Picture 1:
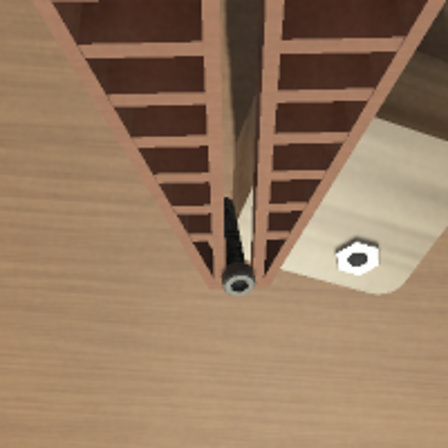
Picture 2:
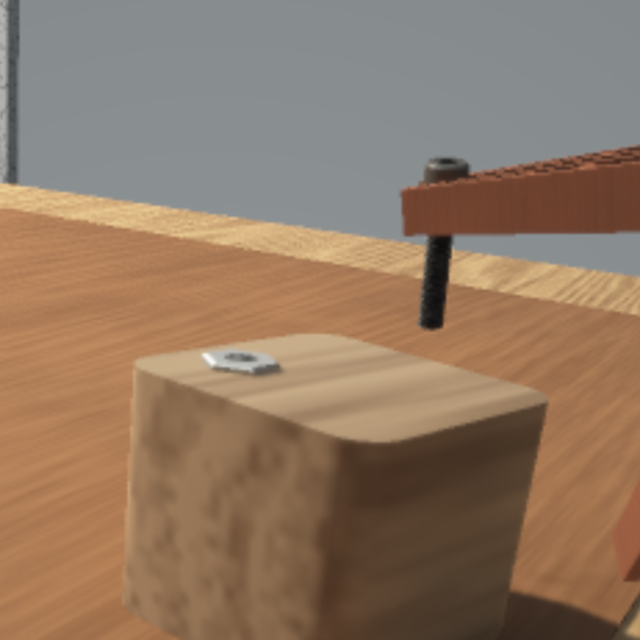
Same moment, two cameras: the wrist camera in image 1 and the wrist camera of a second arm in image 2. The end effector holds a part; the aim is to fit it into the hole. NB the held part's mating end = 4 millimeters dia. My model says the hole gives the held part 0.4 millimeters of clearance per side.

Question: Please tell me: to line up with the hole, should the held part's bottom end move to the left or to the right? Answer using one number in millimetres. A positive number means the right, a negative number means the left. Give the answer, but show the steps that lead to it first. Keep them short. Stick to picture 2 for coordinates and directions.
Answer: Tip at (430, 326), hole at (241, 357)
Gap along the axis ≈ 2.6 mm
Pushed straight in, it lands at (427, 343)
Its miss has a component of 181.7 px to the right
Scale that way ≈ 6.99 px/mm
Offset = 181.7 / 6.99 = 26.0 mm
Answer: -26.0
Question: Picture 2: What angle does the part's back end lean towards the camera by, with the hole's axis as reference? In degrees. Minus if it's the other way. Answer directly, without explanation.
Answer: 9
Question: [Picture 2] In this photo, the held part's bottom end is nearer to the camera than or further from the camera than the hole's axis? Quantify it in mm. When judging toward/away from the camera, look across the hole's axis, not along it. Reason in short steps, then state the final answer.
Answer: Picture 2: tip at (430, 326), hole at (241, 357)
Picture 1: tip at (224, 204), hole at (357, 259)
Let g be the gap along the axis, d the offset away from picture 2's camera, and s the offset to the right in picture 2
s ≈ 26.0 mm
In picture 2 it looks 7.1 mm out along the axis: 0.97 g + 0.23 d - 0.02 s = 7.1
In picture 1 it looks -25.3 mm across the axis (right is positive): -0.99 d - 0.11 s = -25.3
Solving: g = 2.5 mm, d = 22.7 mm
Answer: Further, 22.7 mm
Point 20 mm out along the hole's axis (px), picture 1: (366, 326)
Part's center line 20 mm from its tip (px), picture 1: (237, 272)
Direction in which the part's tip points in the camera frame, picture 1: [-0.13, -0.74, 0.66]
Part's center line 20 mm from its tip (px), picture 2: (445, 187)
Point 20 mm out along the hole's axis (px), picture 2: (256, 202)
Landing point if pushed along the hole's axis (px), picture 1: (224, 196)
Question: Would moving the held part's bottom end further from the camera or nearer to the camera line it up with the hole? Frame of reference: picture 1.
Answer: Further
